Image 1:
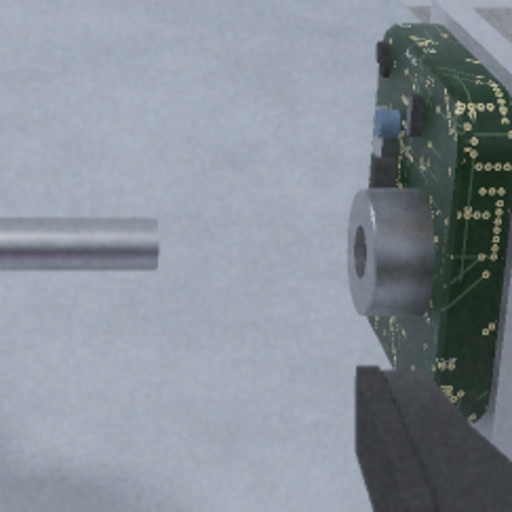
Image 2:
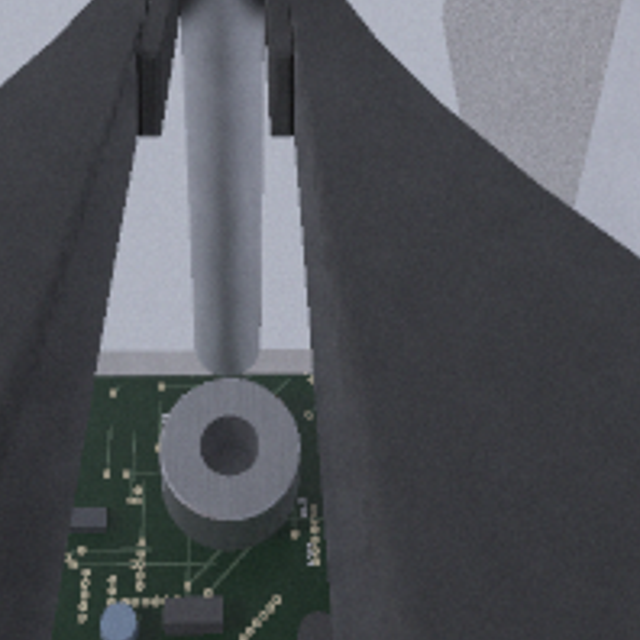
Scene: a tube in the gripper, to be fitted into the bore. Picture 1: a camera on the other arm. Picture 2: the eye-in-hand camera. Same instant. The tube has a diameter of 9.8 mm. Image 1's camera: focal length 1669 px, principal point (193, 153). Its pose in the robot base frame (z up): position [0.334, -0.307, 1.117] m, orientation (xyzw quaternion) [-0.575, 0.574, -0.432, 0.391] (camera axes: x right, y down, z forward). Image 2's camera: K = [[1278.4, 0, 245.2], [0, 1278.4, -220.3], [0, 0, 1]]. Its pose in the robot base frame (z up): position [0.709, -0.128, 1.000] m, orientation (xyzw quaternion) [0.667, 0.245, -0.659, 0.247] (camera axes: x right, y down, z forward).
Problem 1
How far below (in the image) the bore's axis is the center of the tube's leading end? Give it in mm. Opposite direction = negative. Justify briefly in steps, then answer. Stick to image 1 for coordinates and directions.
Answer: Tip at (156, 244), bore at (360, 252)
Gap along the axis ≈ 37.6 mm
Pushed straight in, it lands at (355, 244)
Its miss has a component of 8.1 px toward the top of the picture
Scale that way ≈ 5.37 px/mm
Offset = 8.1 / 5.37 = 1.5 mm
=> -1.5

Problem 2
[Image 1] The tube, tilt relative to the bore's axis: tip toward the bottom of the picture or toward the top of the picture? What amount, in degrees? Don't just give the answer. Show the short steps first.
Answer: Tip at (156, 244)
20 mm back along its center line: (47, 244)
If it were straight, that would be at (47, 244)
The difference has a component of 0.0 px toward the top of the picture
At about 5.46 px/mm, that's 0.0 / 5.46 = 0.0 mm
Its back end leans asin(0.0 / 20) = 0° that way
=> 0°

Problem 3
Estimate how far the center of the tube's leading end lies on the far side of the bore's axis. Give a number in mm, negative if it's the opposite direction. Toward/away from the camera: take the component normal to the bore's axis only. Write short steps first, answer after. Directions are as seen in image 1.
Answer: Image 1: tip at (156, 244), bore at (360, 252)
Image 2: tip at (227, 344), bore at (229, 445)
Let g be the gap along the axis, d the offset away from image 1's camera, and s the offset downward in image 1
s ≈ -1.5 mm
In image 1 it looks 37.5 mm out along the axis: 0.98 g + 0.22 d = 37.5
In image 2 it looks 13.3 mm out along the axis: 0.45 g - 0.83 d + 0.33 s = 13.3
Solving: g = 37.4 mm, d = 3.7 mm
=> 3.7
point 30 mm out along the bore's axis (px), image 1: (199, 252)
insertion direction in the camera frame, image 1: [0.99, 0.01, 0.12]
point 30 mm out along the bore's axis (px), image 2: (228, 347)
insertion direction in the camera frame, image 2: [0.00, 0.81, 0.59]
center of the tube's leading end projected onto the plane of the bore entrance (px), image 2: (229, 469)
